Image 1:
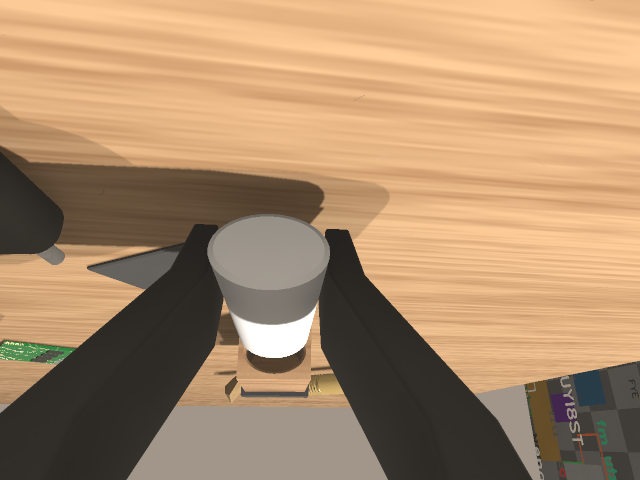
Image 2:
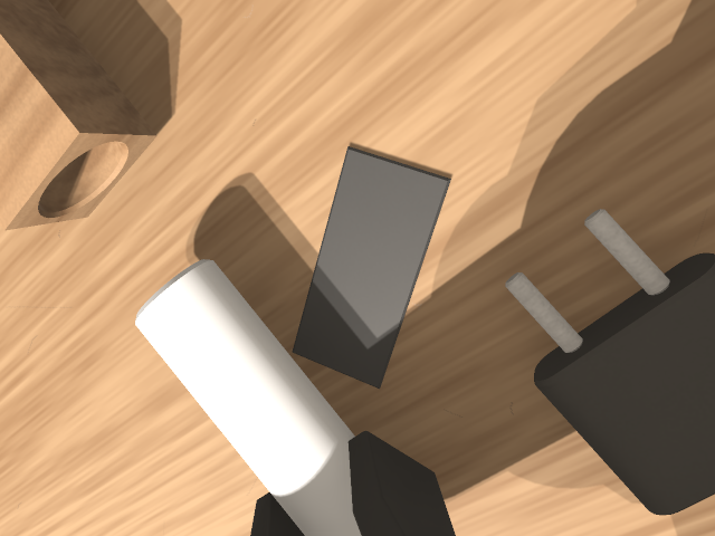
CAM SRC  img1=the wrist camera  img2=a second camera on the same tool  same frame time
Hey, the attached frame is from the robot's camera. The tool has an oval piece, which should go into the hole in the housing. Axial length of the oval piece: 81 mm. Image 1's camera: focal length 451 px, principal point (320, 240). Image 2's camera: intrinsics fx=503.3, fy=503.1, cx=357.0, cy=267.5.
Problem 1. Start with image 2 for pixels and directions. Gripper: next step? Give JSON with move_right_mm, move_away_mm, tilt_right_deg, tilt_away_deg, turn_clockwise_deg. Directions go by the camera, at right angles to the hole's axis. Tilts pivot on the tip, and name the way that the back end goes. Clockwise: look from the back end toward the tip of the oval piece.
{"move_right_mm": -0.1, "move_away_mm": -0.1, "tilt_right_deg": 0, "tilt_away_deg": 0, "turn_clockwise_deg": 0}
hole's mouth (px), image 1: (274, 351)
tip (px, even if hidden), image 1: (274, 335)
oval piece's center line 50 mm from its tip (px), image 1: (271, 294)
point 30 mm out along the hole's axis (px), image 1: (274, 336)
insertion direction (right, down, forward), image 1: [-0.08, 0.40, 0.91]
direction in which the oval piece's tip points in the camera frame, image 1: [-0.08, 0.40, 0.91]
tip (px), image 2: (171, 288)
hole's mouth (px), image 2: (84, 181)
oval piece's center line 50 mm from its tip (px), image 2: (310, 462)
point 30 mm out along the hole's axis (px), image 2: (167, 284)
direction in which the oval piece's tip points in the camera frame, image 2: [-0.63, -0.78, 0.01]
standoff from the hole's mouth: 0.0313 m
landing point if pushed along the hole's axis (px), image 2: (84, 180)
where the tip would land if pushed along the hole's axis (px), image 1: (274, 350)
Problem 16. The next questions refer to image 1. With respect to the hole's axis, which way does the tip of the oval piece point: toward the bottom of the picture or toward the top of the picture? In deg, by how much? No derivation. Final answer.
0°
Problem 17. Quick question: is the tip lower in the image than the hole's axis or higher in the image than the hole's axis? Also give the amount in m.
higher, 0.0001 m
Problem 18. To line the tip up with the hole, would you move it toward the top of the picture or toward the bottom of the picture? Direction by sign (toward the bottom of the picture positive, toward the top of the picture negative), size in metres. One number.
+0.0001
